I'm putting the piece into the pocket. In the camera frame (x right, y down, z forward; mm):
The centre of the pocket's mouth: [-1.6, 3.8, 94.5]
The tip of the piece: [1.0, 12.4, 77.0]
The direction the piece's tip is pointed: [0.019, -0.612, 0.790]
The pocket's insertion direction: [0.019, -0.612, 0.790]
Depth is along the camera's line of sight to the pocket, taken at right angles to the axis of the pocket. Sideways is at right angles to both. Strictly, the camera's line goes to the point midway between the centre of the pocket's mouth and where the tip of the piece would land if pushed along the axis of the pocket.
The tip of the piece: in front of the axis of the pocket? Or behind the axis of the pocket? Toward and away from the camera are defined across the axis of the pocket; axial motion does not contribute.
In front

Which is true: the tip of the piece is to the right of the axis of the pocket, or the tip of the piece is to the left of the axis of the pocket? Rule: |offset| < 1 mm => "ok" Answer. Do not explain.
Right

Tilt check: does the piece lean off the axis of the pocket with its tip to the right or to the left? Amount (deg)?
0 deg
